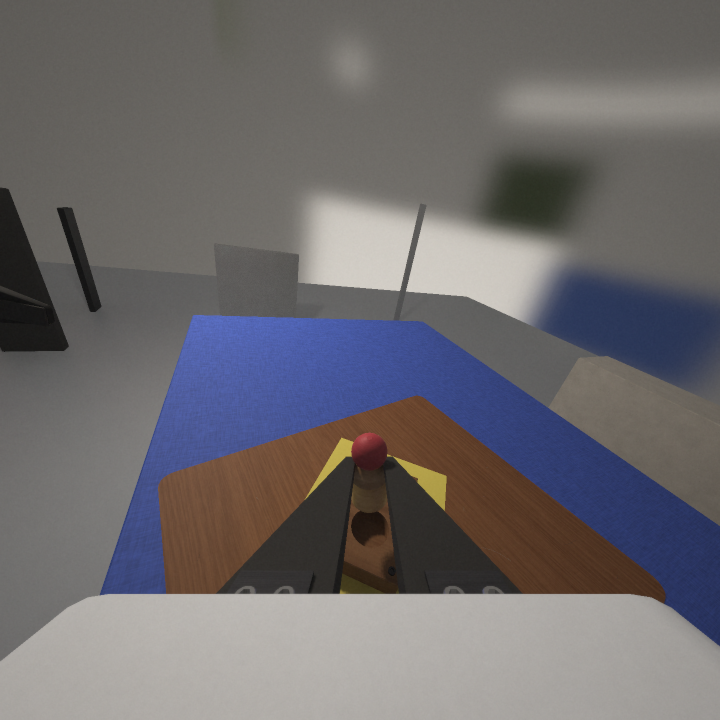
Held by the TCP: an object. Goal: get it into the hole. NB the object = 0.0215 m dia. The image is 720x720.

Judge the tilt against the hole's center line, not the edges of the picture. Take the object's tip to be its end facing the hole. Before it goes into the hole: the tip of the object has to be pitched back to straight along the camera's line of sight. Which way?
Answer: Toward the lens
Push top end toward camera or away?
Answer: away
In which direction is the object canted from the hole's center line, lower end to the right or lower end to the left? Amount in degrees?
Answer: 9.7 degrees right
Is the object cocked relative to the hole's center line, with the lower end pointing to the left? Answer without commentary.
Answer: No
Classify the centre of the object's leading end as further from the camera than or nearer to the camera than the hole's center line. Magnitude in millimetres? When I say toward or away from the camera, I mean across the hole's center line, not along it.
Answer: 0.3 mm further
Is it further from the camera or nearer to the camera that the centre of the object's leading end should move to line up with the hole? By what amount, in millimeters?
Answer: 0.3 mm nearer
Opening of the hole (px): (370, 527)
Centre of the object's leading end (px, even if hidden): (369, 496)
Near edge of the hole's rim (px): (364, 546)
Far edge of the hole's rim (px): (374, 510)
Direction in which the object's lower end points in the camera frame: [0.00, 0.88, 0.48]
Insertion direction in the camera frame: [-0.18, 0.87, 0.47]
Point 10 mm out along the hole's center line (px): (373, 517)
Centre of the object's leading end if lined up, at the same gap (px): (378, 499)
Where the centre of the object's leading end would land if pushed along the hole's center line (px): (361, 523)
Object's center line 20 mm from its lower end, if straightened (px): (375, 473)
